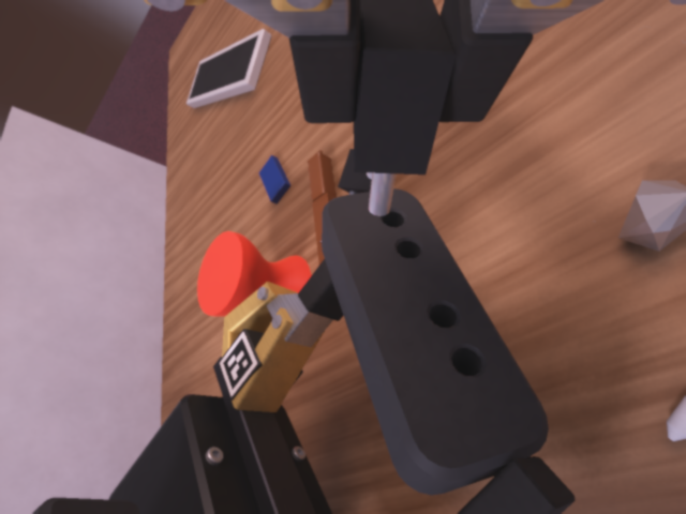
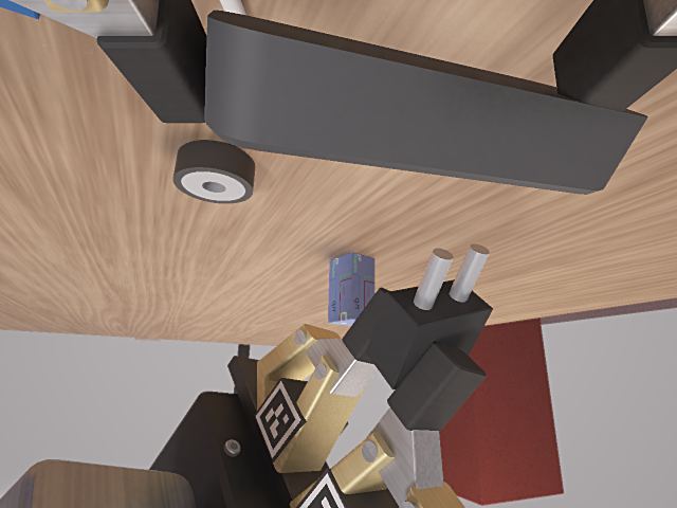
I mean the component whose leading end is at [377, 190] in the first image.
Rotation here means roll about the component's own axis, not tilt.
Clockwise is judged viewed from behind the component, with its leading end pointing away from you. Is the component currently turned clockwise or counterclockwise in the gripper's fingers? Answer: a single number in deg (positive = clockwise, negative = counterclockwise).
0.2
